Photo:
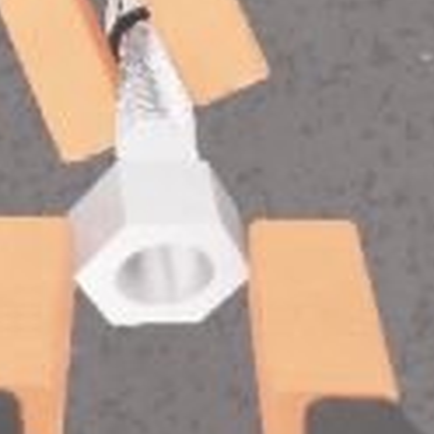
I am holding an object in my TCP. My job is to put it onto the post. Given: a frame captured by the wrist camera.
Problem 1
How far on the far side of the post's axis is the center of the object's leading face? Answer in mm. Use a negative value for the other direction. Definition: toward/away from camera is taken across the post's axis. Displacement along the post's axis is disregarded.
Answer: -4.6
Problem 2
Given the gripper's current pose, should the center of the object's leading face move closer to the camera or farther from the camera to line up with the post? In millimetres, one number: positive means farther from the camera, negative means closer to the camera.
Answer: 4.6
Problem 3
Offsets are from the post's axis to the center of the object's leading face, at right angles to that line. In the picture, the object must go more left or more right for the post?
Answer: More right
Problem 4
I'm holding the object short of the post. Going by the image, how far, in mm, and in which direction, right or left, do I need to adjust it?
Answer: 0.7 mm, right
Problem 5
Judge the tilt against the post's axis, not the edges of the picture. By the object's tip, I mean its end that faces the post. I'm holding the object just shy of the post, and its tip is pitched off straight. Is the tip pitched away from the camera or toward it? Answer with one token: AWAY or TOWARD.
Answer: TOWARD
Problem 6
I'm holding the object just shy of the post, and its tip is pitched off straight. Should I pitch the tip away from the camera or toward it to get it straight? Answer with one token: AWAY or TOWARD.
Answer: AWAY
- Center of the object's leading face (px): [152, 209]
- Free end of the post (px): [156, 155]
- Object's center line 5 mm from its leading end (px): [159, 247]
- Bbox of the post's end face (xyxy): [118, 120, 196, 190]
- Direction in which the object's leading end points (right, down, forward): [-0.07, -0.61, 0.79]
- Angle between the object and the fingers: 19 deg
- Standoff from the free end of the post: 20.6 mm
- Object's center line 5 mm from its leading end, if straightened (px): [153, 234]
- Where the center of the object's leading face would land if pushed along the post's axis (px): [149, 122]
